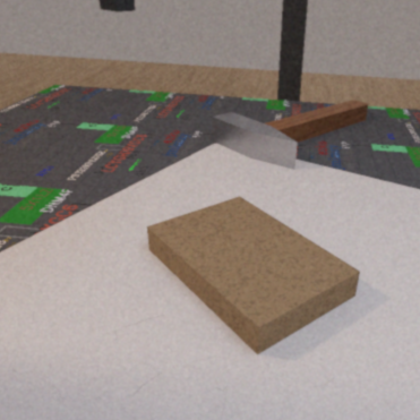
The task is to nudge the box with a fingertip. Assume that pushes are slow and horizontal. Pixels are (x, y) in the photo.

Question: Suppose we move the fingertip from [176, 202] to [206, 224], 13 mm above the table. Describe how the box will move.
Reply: It slides along with almost no turn.
